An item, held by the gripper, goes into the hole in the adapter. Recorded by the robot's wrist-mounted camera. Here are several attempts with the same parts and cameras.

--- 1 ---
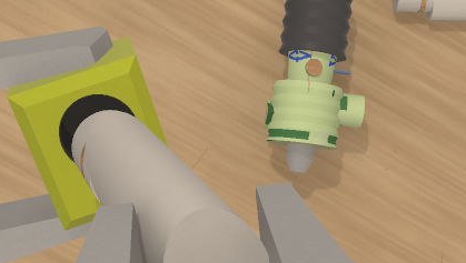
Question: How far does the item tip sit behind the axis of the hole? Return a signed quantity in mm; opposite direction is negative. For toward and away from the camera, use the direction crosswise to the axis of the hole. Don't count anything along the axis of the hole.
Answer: 1
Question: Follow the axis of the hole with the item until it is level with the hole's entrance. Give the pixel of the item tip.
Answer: (107,136)
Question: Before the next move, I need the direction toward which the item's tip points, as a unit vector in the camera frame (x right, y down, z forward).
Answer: [-0.36, -0.36, 0.86]

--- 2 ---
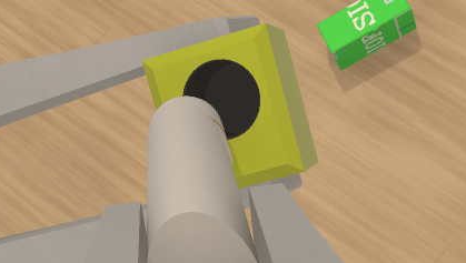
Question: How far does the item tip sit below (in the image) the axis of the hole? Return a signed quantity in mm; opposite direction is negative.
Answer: 6
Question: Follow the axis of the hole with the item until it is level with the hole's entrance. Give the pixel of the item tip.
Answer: (191,130)
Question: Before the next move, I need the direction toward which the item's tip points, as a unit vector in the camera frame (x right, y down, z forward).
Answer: [-0.13, -0.42, 0.90]

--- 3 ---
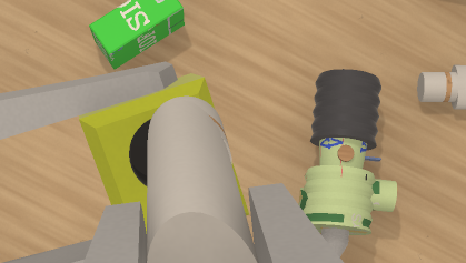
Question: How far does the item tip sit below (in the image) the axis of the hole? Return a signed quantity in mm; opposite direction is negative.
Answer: -5
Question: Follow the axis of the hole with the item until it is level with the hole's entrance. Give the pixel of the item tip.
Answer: (184,130)
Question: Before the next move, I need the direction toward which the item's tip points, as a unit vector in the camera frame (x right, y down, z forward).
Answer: [-0.13, -0.42, 0.90]

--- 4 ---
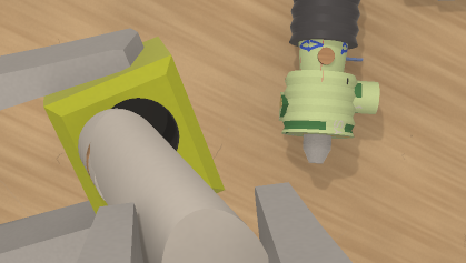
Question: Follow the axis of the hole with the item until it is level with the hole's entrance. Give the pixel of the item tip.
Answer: (115,142)
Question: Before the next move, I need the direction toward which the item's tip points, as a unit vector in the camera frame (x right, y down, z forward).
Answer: [-0.34, -0.37, 0.86]

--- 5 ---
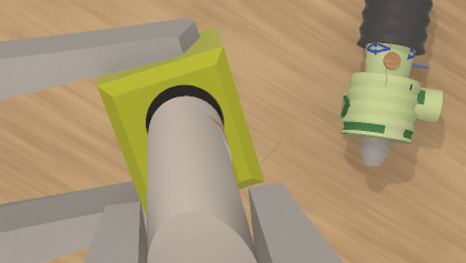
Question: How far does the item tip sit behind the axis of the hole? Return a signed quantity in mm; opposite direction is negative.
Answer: 0
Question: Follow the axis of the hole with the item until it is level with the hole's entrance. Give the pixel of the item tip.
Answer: (185,123)
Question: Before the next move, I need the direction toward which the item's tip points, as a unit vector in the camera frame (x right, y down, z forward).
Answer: [-0.13, -0.42, 0.90]

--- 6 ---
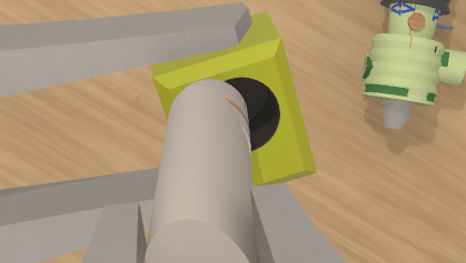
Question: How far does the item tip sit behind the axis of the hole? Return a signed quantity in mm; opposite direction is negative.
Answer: -3
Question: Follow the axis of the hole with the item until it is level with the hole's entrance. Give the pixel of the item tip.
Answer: (209,109)
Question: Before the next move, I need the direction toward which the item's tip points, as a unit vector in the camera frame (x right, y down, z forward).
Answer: [-0.05, -0.47, 0.88]

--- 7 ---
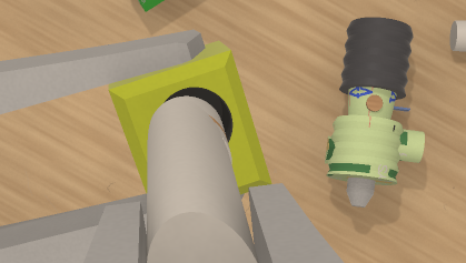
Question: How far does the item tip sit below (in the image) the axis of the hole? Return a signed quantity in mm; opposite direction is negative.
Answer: 0
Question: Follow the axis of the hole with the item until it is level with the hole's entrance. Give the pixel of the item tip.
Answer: (182,123)
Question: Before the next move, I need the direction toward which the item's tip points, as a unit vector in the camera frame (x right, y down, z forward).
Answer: [-0.13, -0.42, 0.90]

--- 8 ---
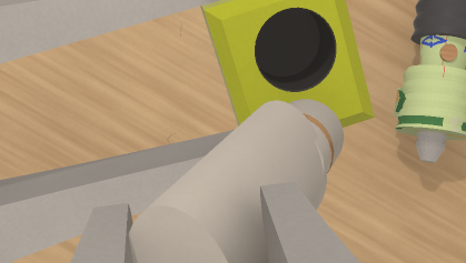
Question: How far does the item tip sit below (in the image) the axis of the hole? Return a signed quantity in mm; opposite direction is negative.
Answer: 15
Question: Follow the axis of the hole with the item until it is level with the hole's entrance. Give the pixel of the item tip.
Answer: (305,132)
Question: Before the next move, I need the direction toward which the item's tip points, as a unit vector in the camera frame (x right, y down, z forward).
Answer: [0.25, -0.40, 0.88]
